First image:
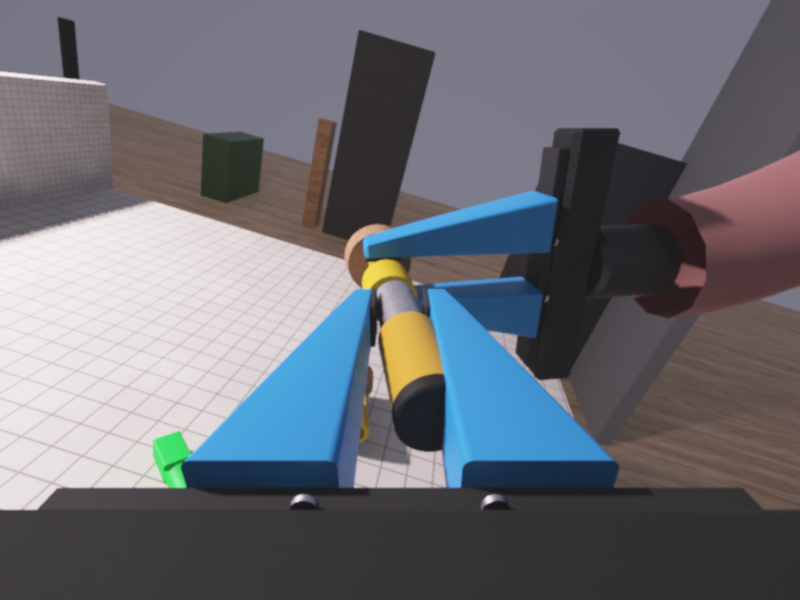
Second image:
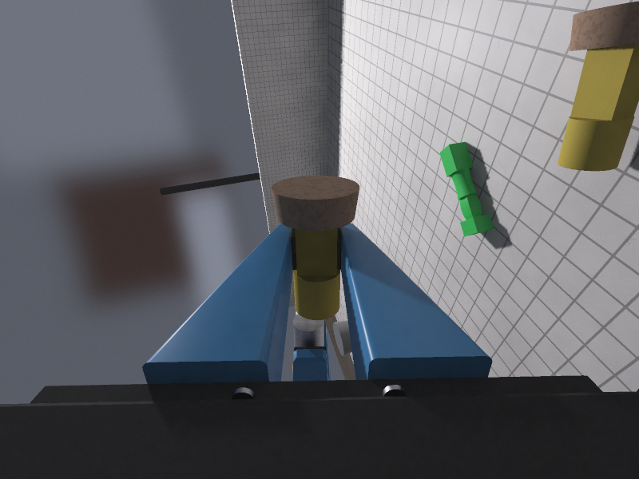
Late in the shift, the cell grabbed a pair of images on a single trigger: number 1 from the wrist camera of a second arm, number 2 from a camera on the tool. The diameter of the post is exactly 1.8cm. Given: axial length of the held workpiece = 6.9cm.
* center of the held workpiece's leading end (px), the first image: (391, 300)
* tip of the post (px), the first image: (394, 299)
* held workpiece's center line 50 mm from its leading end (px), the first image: (380, 266)
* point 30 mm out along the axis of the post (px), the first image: (386, 276)
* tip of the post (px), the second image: (308, 320)
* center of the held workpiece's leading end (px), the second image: (317, 306)
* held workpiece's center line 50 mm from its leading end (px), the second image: (316, 223)
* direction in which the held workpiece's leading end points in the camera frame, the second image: [0.01, 0.90, 0.43]
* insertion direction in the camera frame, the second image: [0.01, 0.90, 0.43]
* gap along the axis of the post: 10 mm
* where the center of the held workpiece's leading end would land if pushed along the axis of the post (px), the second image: (317, 320)
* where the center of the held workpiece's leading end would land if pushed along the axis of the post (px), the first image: (395, 309)

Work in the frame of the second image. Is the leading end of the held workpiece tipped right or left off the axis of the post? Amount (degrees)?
0°

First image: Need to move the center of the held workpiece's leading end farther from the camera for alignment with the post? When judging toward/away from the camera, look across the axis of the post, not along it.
no
